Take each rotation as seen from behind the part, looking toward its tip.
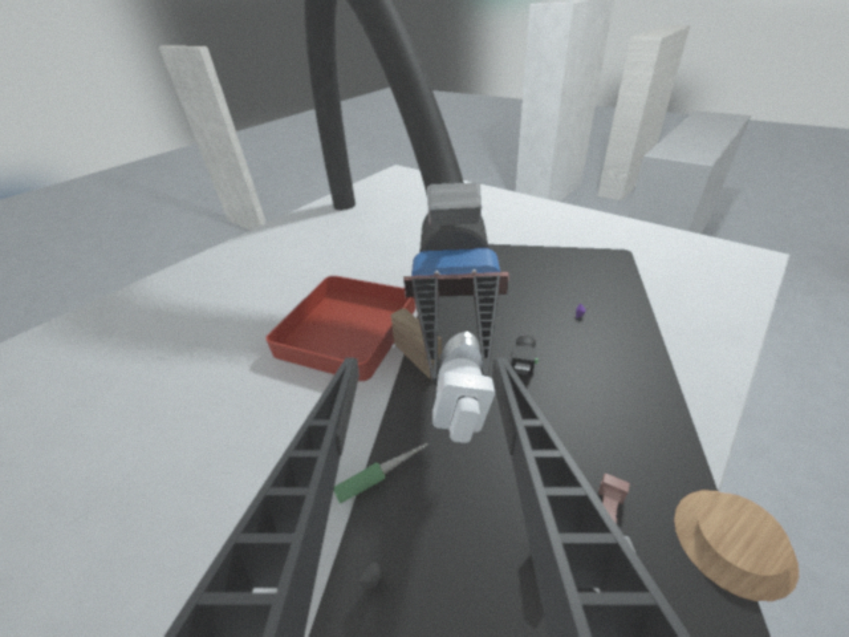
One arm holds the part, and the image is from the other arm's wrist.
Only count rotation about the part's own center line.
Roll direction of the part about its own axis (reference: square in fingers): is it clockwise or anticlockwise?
anticlockwise
